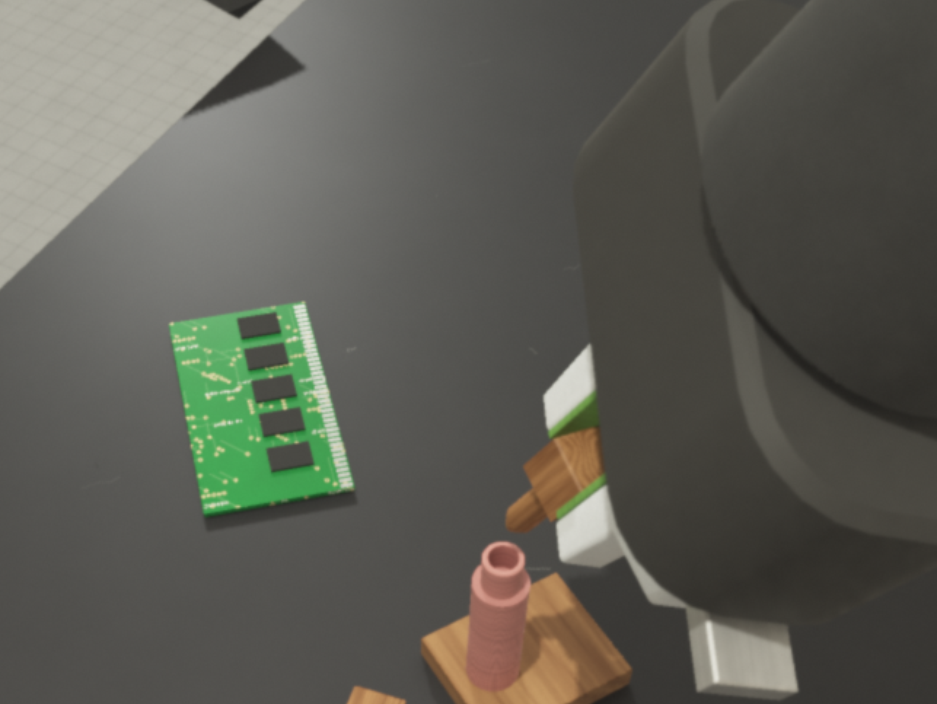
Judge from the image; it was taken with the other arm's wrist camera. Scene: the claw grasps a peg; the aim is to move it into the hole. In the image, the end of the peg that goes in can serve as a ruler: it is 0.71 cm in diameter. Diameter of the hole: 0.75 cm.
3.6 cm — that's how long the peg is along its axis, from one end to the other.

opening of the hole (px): (503, 558)
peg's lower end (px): (511, 525)
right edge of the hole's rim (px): (519, 559)
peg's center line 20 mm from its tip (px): (554, 490)
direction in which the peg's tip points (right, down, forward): [-0.40, 0.38, 0.83]
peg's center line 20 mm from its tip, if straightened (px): (517, 471)
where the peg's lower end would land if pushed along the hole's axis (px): (509, 545)

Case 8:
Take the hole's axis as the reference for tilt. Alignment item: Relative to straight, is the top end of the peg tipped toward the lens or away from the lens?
The top end is tipped 9° toward the lens.

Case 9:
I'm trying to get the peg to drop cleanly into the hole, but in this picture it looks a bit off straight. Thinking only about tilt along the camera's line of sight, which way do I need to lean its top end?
Away from the camera

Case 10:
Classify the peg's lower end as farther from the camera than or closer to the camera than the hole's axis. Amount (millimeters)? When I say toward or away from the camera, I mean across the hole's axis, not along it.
4 mm farther

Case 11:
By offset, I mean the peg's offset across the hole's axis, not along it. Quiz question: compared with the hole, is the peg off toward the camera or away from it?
Away from it

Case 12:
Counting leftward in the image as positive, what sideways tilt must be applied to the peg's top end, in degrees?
25°

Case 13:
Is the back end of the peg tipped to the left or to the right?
right
